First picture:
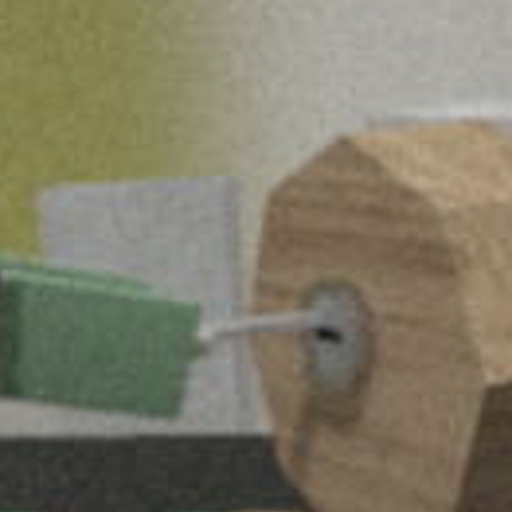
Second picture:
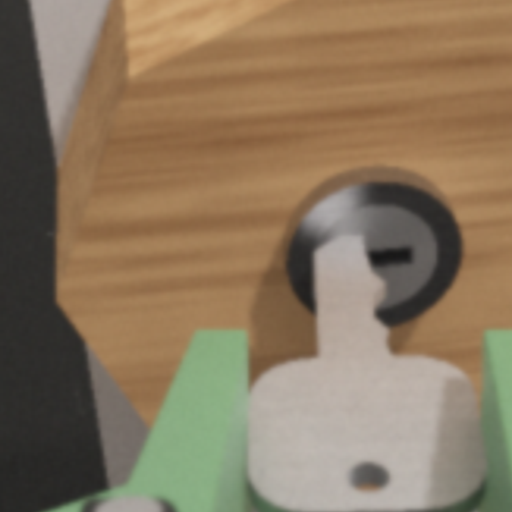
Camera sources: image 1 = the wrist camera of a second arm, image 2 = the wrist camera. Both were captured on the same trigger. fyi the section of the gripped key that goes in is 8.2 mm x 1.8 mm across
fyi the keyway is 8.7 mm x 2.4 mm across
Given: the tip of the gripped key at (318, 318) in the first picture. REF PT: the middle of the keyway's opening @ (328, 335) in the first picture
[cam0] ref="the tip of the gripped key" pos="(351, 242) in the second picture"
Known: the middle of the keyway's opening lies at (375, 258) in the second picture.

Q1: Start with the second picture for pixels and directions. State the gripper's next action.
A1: Swing the gripped key's back end 6 degrees to the right, pivoting on its tip. Shift the gripped key 0.2 cm to the right and 0.3 cm away from the viewer. Then push it straight in.
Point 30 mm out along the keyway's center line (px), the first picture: (179, 360)
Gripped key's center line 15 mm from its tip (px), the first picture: (241, 329)
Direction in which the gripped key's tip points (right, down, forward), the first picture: [0.94, -0.16, 0.30]
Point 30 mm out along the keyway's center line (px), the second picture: (423, 429)
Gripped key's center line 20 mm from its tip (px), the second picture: (358, 352)
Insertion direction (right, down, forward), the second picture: [-0.15, -0.58, 0.80]
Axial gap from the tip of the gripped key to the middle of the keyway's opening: 0.0 cm
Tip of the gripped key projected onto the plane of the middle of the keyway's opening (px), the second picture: (350, 241)
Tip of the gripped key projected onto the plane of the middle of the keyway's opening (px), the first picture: (319, 318)
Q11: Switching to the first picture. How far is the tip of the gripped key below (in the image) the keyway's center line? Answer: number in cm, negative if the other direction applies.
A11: -0.3
